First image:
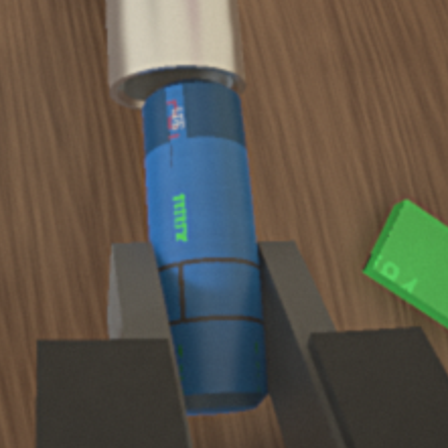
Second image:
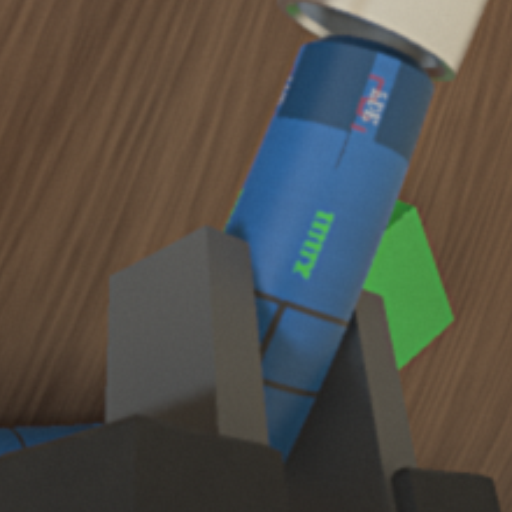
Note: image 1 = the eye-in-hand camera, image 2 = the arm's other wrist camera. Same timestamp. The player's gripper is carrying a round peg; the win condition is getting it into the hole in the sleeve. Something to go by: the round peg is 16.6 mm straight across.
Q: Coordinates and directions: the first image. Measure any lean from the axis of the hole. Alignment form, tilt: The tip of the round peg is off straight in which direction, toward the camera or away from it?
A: The tip is off straight by 9° away from the camera.

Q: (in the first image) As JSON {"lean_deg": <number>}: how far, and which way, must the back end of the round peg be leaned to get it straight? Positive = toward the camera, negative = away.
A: {"lean_deg": -9}

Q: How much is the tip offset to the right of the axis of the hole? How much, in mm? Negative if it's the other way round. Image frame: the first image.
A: 2

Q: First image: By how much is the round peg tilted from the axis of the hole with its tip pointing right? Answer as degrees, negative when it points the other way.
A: -1

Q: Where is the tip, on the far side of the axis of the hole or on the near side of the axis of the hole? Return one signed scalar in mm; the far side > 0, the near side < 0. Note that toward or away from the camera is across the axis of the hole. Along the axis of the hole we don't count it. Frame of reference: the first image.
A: 1

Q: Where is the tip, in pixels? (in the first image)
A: [190, 97]

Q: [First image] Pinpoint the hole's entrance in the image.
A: [177, 90]

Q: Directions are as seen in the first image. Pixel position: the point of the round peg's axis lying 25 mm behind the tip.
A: [202, 241]

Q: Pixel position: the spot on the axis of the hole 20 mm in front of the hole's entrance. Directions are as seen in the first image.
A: [183, 208]

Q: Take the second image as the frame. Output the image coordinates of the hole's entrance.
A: [364, 41]

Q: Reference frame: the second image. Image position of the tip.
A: [371, 57]

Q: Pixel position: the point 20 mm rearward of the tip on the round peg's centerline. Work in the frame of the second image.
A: [311, 215]

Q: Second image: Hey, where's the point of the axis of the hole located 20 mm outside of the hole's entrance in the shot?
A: [286, 195]

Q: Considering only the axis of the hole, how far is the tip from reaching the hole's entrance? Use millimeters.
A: 1 mm

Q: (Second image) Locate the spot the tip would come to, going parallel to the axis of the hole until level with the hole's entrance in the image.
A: [375, 48]

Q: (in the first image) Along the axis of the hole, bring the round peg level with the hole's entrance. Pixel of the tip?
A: [190, 91]

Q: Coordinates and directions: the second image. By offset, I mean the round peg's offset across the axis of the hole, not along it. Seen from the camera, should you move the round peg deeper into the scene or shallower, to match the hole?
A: Shallower

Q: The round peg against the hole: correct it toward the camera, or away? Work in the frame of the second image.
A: toward the camera
